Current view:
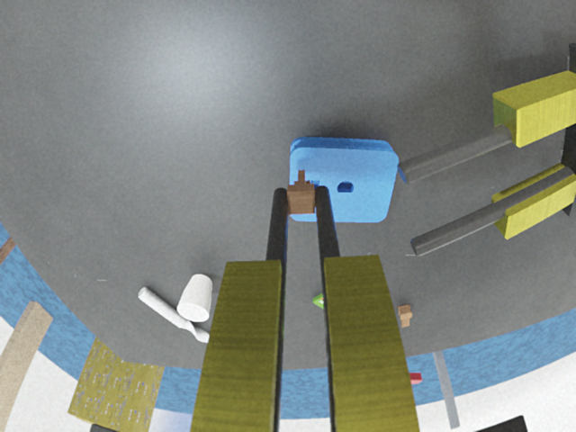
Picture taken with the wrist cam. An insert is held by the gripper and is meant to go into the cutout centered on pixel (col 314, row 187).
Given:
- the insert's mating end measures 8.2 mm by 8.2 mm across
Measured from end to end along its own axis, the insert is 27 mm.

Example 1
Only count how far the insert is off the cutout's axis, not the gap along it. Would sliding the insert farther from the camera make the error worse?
No
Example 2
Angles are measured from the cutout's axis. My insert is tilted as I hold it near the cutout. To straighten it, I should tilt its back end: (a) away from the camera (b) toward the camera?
a
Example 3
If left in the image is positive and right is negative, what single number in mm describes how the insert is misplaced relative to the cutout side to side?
+6.4 mm
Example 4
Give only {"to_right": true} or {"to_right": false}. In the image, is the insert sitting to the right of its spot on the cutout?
{"to_right": false}
